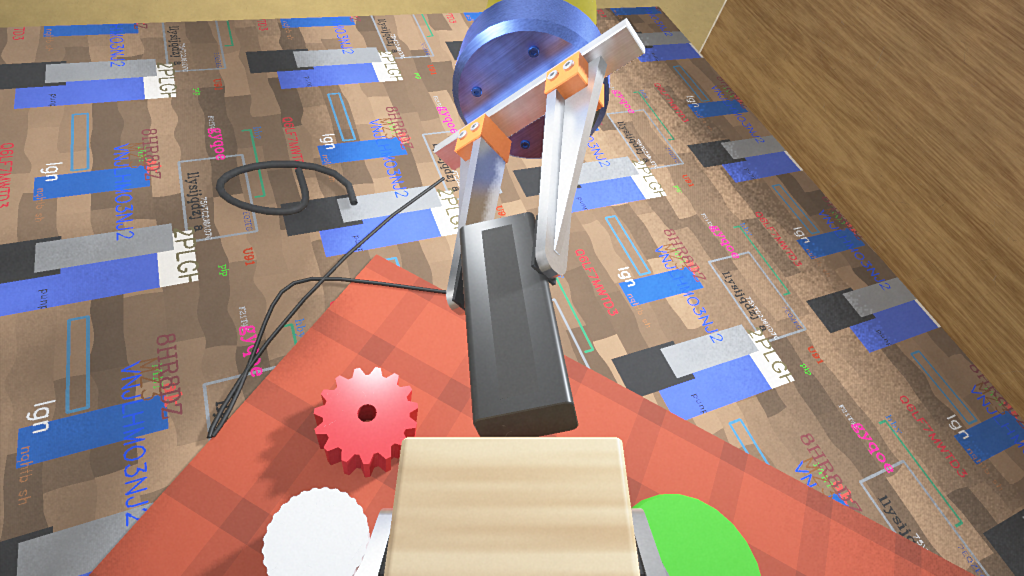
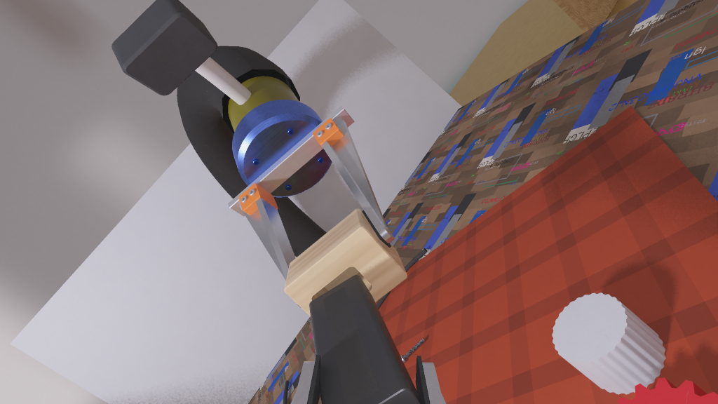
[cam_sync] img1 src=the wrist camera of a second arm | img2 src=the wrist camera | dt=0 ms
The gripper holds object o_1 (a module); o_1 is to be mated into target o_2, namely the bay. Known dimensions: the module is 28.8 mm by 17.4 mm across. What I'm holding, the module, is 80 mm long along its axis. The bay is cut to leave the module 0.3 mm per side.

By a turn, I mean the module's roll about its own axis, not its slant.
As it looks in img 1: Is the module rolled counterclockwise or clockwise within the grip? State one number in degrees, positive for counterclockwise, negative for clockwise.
-29
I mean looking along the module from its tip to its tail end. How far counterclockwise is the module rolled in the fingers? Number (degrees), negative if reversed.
-29
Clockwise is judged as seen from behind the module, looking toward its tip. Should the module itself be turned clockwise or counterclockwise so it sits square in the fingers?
clockwise
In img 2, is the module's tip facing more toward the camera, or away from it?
away
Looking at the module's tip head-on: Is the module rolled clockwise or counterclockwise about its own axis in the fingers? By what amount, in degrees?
clockwise, 29°
